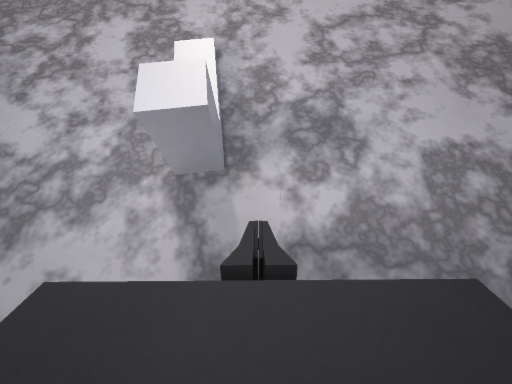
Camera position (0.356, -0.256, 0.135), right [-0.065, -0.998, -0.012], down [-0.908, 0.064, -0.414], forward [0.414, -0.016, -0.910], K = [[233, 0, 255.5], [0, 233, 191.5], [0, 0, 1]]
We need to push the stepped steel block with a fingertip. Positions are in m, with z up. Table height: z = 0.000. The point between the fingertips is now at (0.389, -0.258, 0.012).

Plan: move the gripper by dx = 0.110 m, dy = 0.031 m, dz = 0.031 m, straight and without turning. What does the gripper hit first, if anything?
The stepped steel block
